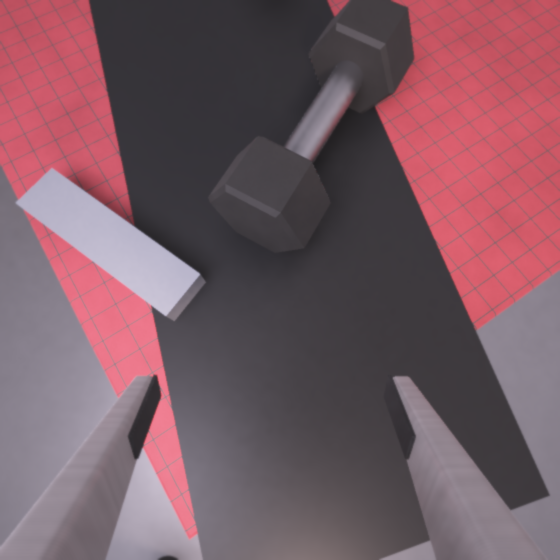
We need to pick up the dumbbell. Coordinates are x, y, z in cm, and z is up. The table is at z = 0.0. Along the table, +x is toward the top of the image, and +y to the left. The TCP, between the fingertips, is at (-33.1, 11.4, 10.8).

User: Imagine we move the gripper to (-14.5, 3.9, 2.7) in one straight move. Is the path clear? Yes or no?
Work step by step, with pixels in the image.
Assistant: Path of the gripper's tip: (273, 385) to (373, 123)
Height above the table: 10.8 cm to 2.7 cm
After 11.5 cm, a finger hits the dumbbell at (268, 212).
Answer: No

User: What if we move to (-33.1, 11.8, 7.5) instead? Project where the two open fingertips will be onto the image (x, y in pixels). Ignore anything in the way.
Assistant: (172, 383) and (354, 384)

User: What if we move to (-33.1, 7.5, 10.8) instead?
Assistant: (263, 384) and (487, 385)

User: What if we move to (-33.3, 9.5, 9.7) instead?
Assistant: (213, 388) and (422, 389)

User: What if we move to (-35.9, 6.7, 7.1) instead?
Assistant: (281, 447) and (466, 447)

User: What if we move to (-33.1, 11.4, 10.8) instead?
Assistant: (160, 382) and (385, 383)

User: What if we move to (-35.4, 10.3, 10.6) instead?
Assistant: (185, 449) and (417, 449)

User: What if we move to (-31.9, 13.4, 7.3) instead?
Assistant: (142, 356) and (319, 357)
